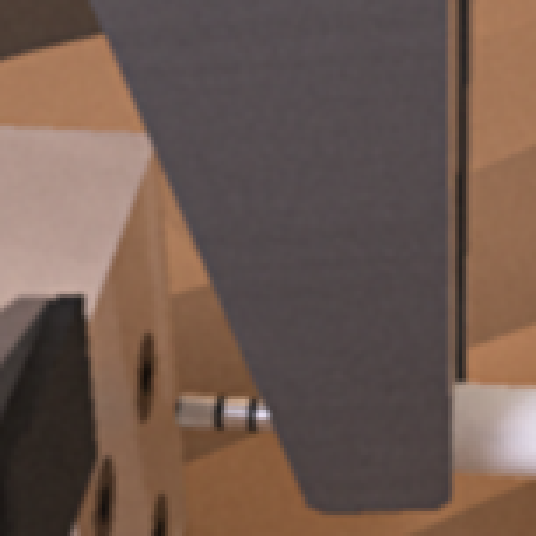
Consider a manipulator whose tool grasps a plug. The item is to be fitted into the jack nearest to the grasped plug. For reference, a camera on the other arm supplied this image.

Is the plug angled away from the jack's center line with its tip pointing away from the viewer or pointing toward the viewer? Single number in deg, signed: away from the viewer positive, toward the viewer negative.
2
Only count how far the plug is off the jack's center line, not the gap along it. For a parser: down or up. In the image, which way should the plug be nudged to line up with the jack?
up
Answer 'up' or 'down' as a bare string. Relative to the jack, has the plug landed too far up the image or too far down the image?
down
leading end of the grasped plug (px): (177, 410)
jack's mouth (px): (145, 377)
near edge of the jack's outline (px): (142, 377)
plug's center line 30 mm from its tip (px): (461, 428)
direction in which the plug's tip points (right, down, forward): [-0.99, -0.06, 0.12]
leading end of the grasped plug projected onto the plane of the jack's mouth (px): (149, 408)
